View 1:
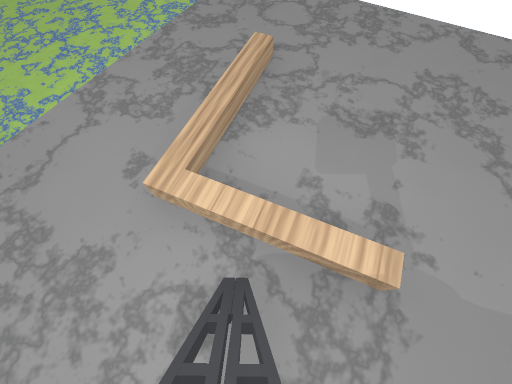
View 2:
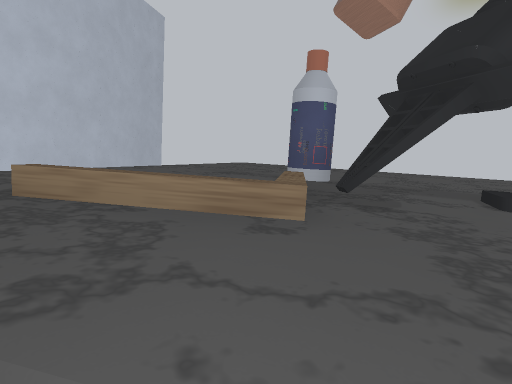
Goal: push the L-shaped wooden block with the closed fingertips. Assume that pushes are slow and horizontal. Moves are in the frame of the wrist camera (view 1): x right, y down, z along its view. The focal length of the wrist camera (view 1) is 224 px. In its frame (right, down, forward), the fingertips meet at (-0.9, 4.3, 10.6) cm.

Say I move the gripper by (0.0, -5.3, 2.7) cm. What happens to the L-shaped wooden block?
It slides along with almost no turn.

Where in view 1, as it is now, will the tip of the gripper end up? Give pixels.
(239, 174)

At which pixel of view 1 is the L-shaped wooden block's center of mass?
(242, 148)
